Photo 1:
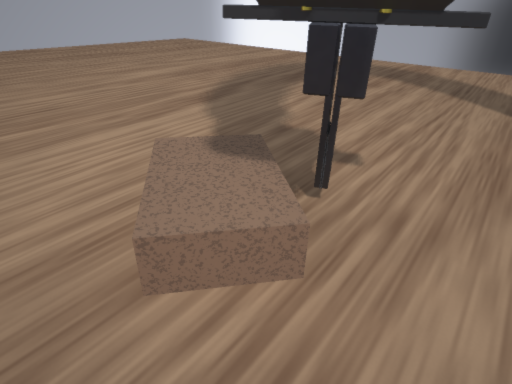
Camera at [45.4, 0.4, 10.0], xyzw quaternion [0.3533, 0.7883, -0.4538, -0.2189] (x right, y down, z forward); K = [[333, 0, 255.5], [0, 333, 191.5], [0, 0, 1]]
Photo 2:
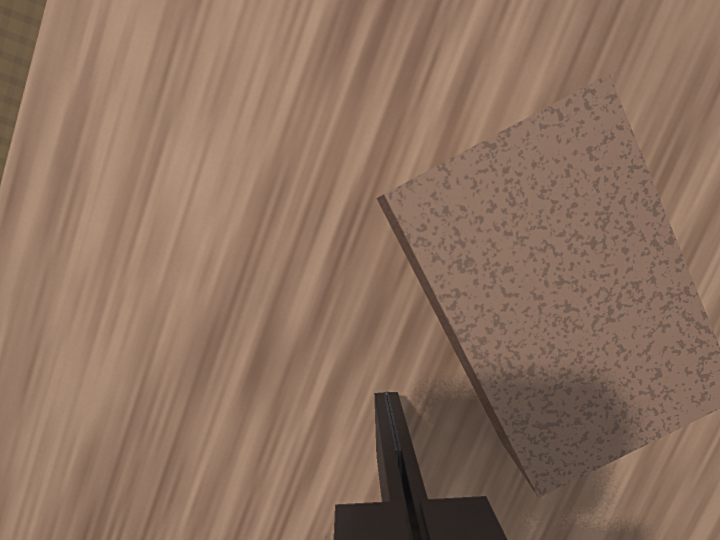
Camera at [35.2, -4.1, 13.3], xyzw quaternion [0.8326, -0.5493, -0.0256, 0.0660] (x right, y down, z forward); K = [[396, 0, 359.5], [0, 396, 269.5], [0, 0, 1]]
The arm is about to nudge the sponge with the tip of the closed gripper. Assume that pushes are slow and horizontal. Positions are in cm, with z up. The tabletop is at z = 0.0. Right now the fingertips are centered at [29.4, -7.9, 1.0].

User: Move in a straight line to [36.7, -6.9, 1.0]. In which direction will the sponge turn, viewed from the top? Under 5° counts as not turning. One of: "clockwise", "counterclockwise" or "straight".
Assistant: clockwise

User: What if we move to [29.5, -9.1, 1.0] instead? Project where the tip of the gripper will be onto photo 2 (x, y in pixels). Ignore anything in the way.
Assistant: [421, 432]

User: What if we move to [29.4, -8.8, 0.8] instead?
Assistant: [410, 429]
